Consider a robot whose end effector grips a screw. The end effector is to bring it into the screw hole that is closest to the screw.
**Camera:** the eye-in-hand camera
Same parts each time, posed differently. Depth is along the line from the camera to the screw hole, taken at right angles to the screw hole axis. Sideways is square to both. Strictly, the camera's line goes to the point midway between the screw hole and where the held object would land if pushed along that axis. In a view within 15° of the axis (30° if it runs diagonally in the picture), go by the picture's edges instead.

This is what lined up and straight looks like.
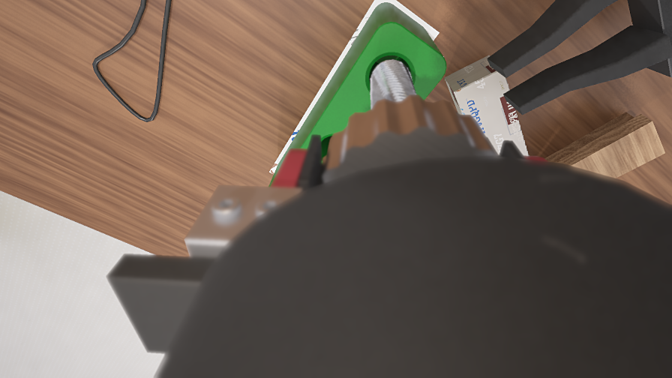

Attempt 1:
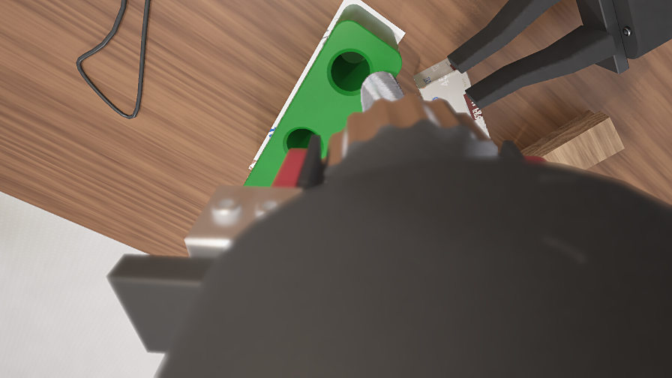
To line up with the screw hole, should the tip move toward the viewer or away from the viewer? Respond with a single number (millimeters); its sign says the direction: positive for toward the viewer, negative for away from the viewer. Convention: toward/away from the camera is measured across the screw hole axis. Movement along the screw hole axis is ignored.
4.9

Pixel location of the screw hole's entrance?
(350, 73)

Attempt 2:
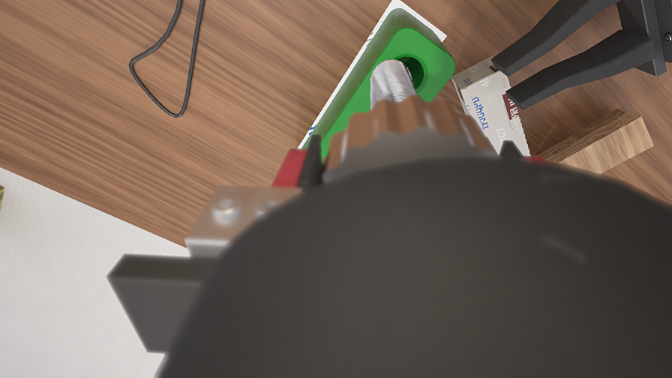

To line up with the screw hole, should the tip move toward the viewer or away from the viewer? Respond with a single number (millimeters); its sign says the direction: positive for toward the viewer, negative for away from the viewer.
-8.9

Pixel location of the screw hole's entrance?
(405, 76)

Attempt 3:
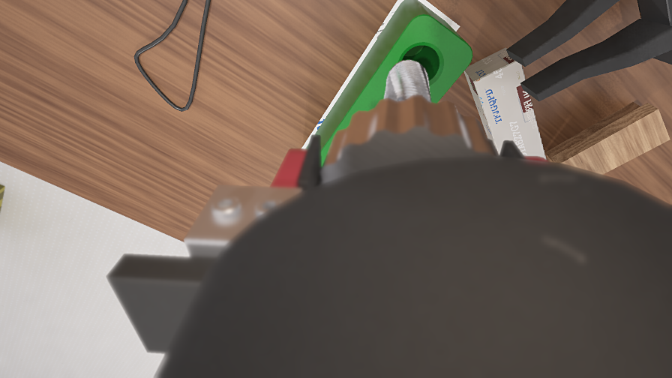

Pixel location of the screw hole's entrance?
(420, 66)

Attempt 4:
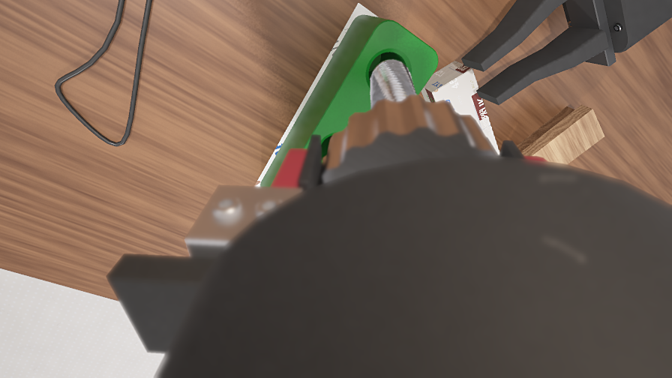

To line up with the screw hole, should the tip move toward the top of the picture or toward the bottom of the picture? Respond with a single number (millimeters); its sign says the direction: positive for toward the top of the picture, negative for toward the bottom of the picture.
0.1

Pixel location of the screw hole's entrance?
(388, 73)

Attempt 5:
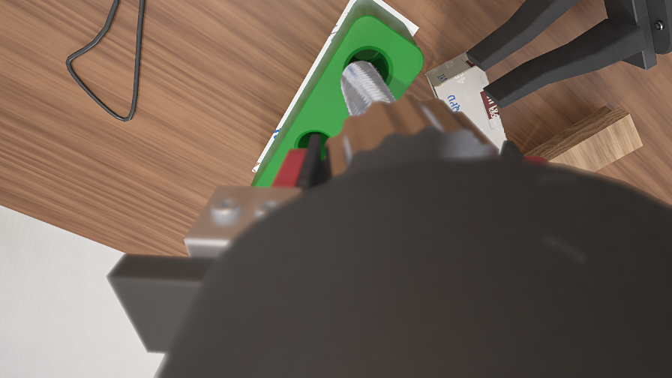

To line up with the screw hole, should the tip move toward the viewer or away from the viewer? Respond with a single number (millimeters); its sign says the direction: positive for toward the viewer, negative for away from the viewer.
3.1

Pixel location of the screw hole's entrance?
(367, 72)
